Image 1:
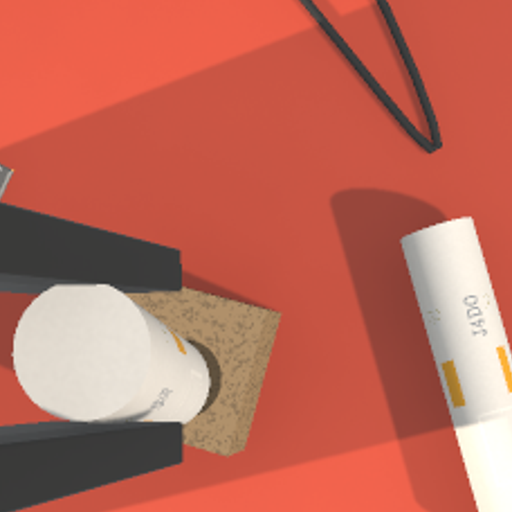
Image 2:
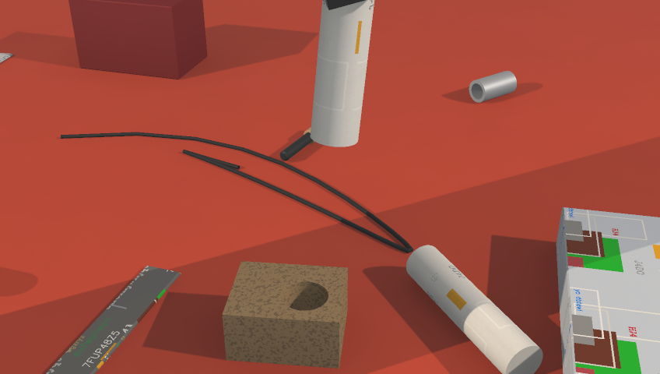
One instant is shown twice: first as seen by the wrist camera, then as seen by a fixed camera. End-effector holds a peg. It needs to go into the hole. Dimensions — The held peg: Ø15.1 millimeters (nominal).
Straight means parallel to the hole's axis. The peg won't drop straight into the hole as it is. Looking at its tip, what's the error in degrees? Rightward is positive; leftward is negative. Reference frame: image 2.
-6°
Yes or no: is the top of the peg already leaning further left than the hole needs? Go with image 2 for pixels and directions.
no
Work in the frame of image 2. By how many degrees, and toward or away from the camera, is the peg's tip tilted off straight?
5 degrees, toward the camera.
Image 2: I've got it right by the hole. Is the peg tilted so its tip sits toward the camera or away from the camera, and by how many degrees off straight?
Tip toward the camera, 5°
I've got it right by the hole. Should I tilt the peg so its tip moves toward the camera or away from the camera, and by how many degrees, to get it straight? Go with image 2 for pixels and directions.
Tip away from the camera, 5°
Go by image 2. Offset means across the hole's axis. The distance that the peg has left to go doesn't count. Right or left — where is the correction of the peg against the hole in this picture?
Left
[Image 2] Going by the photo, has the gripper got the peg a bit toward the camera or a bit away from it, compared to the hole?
A bit away from the camera, 2.0 mm.
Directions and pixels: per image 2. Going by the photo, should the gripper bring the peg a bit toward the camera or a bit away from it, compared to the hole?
A bit toward the camera, 2.0 mm.
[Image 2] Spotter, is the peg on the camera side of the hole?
No
